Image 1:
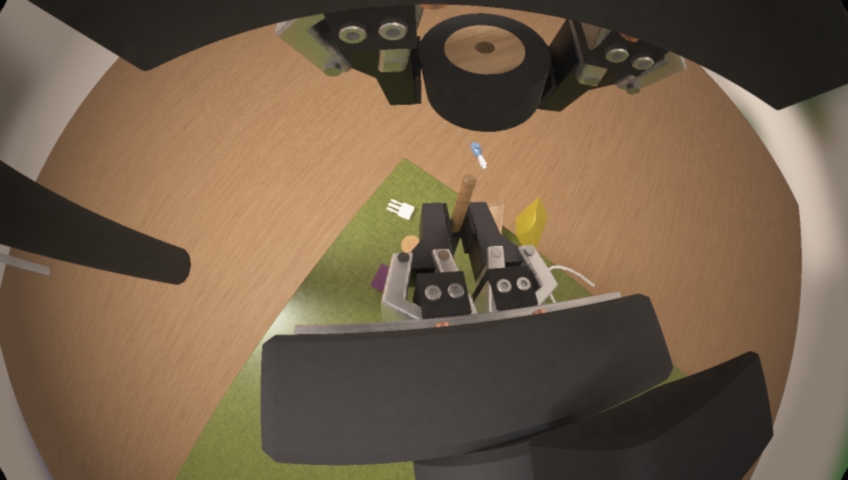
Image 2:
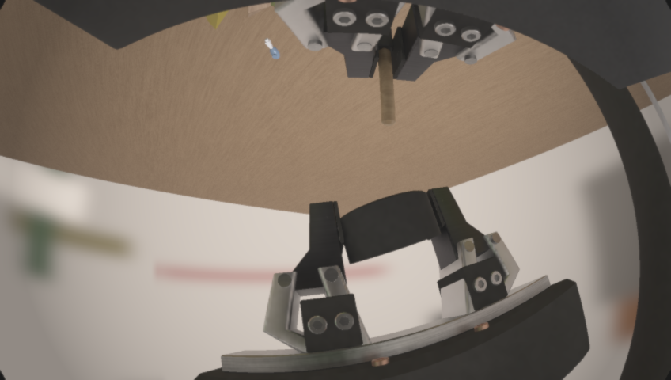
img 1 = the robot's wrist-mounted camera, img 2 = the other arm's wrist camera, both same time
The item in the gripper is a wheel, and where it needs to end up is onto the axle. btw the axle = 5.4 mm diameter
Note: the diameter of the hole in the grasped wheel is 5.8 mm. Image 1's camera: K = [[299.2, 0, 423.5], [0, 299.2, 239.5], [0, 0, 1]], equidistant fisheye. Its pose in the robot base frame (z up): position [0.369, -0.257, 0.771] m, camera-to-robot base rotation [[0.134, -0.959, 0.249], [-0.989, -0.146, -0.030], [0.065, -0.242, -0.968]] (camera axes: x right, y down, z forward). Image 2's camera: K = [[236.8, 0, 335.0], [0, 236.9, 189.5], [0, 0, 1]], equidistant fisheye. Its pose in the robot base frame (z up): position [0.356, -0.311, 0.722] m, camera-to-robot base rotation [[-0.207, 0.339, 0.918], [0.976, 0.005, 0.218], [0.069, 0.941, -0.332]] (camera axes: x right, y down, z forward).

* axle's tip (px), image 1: (470,177)
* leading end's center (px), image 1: (483,87)
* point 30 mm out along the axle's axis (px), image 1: (491,109)
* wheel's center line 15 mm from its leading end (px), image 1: (484,54)
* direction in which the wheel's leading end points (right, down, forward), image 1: [0.13, 0.24, 0.96]
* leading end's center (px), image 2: (382,208)
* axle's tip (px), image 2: (388,124)
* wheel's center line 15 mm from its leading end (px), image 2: (393,243)
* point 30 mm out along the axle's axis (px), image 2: (389,206)
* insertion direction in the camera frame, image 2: [0.00, -1.00, 0.00]
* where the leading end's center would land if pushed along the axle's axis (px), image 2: (381,132)
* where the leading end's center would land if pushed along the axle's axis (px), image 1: (465,156)
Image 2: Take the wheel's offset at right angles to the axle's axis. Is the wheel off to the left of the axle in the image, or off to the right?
It's off to the left.
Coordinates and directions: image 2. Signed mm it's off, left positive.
2.9 mm
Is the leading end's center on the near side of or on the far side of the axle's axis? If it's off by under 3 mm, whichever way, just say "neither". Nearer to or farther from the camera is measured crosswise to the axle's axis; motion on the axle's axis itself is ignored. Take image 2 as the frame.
far side
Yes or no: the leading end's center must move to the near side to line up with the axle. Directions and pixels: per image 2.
yes
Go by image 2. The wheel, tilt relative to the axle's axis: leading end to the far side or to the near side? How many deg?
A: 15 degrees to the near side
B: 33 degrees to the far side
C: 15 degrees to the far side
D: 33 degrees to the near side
C
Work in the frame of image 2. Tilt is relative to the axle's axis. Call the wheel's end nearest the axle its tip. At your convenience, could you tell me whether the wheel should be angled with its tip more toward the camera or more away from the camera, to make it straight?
Toward
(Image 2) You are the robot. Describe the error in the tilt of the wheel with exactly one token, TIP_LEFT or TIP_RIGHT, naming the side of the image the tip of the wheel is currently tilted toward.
TIP_LEFT
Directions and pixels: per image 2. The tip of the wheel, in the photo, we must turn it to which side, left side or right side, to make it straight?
right
